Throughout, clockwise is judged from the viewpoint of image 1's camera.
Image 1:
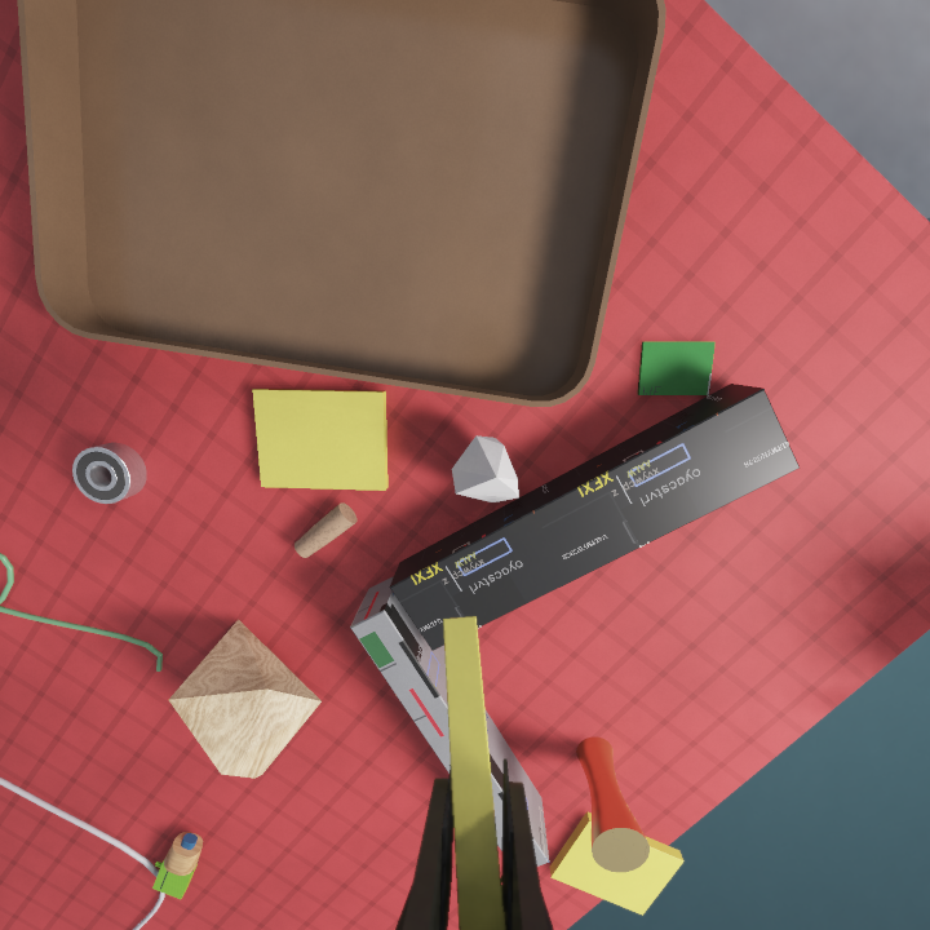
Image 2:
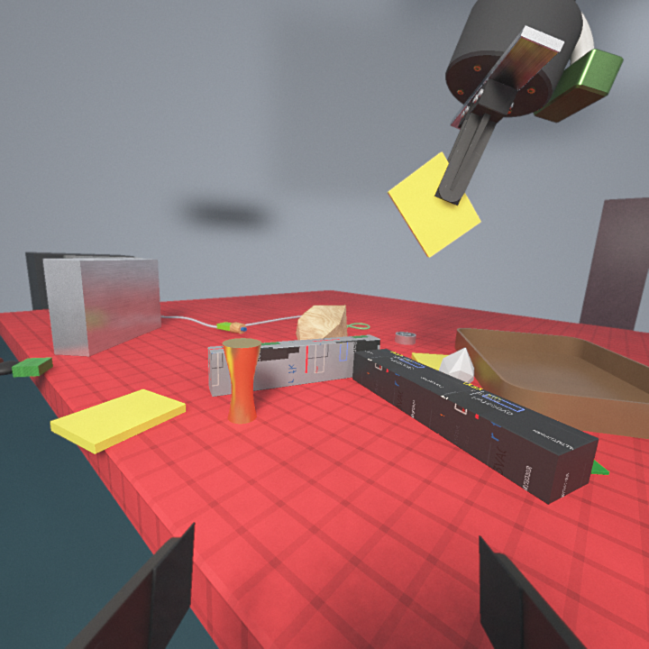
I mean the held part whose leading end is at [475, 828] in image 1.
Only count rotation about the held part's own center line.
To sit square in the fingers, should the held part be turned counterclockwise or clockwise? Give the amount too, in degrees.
clockwise, 7 degrees
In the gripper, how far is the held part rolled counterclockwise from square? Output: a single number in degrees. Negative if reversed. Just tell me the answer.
7
